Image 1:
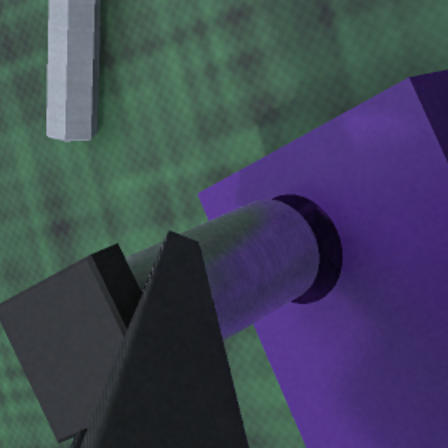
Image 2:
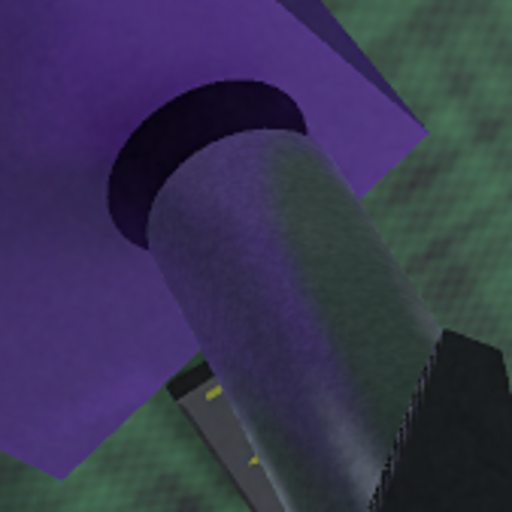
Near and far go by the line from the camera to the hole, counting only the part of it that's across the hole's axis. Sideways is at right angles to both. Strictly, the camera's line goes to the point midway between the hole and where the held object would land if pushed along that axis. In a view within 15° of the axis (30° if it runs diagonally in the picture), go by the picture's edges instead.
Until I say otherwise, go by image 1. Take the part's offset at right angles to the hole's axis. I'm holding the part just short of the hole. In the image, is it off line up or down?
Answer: up
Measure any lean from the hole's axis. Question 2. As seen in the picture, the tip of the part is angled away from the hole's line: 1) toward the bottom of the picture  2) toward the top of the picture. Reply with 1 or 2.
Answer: 2
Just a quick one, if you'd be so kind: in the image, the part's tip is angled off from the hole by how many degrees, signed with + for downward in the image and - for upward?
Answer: -4.2°
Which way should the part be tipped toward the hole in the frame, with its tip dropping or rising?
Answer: dropping
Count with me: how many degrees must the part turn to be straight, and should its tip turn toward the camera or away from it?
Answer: 2.9 degrees, toward the camera.
